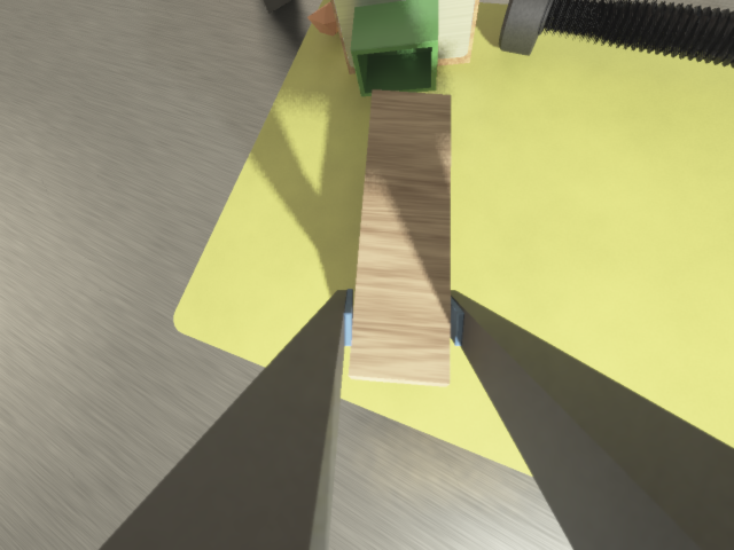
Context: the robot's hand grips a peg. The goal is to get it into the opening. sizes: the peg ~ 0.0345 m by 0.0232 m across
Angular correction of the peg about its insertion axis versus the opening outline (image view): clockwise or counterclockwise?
counterclockwise

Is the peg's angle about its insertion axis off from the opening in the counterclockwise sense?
No.

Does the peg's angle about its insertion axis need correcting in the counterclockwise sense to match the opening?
Yes.

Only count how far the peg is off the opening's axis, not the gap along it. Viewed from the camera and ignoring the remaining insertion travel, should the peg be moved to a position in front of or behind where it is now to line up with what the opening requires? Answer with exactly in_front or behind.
behind

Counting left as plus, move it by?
6.7 mm

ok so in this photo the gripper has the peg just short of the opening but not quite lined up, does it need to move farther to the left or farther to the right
farther to the left

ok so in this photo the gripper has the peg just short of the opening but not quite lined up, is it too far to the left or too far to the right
too far to the right
